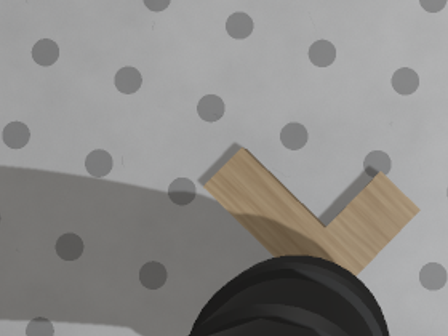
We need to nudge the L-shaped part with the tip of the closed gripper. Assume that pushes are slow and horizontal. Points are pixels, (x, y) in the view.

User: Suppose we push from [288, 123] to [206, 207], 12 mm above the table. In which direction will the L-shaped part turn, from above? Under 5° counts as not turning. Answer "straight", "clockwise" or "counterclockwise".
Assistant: counterclockwise
